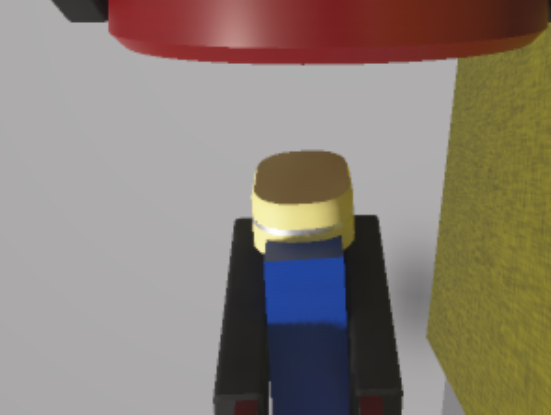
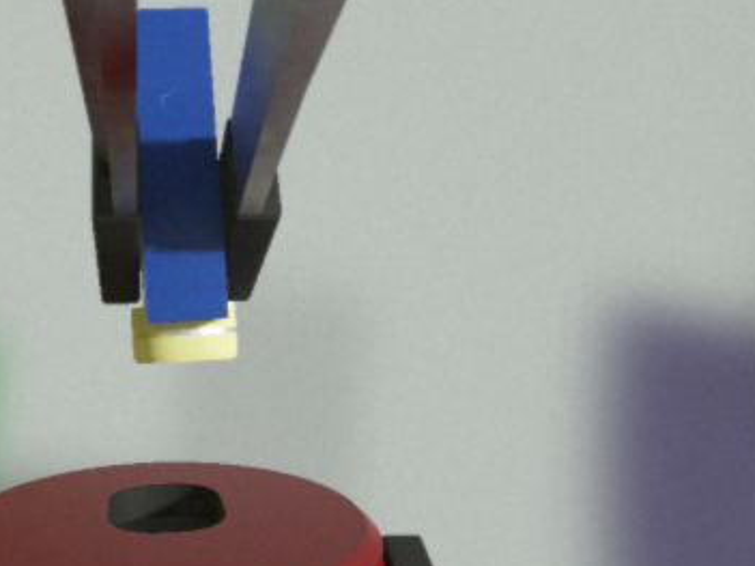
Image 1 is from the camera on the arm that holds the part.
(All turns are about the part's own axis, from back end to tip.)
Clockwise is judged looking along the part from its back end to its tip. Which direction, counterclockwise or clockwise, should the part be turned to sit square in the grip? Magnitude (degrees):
0°
